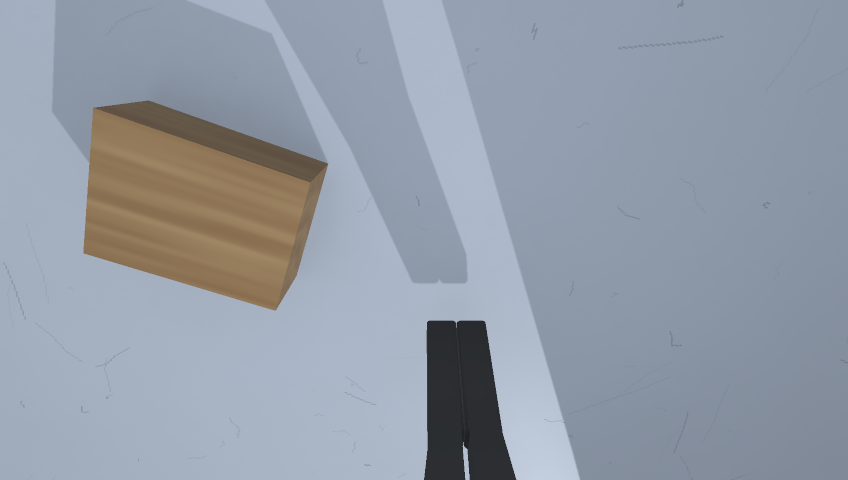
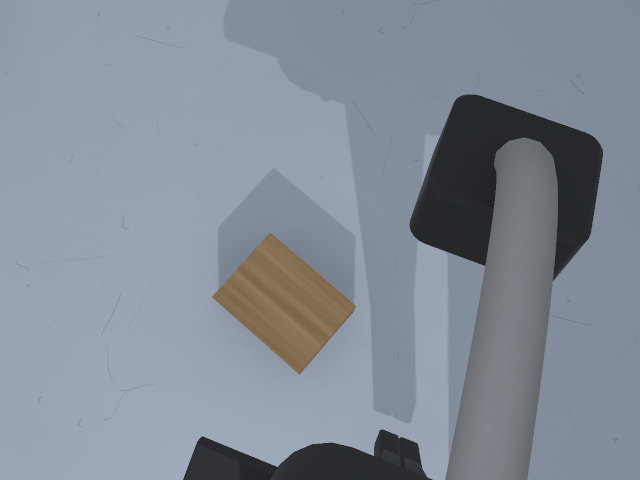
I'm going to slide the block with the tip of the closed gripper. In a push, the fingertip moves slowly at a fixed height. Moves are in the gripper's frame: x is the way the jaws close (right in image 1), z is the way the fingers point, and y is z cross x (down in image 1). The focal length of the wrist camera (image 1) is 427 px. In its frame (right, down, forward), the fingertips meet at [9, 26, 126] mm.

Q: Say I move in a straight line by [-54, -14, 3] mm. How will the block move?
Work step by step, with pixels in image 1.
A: The push goes from [455, 329] to [266, 283].
In image 1, it goes mostly left.
The center of mass is at [212, 206].
The push's line passes below the center of mass.
Pushing left, below the center of mass, turns it clockwise.
Answer: It slides, and turns clockwise by about 20° (seen from above).

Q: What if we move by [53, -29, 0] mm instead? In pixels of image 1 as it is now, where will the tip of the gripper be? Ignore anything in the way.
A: [668, 252]

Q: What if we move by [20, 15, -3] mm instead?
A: [516, 370]
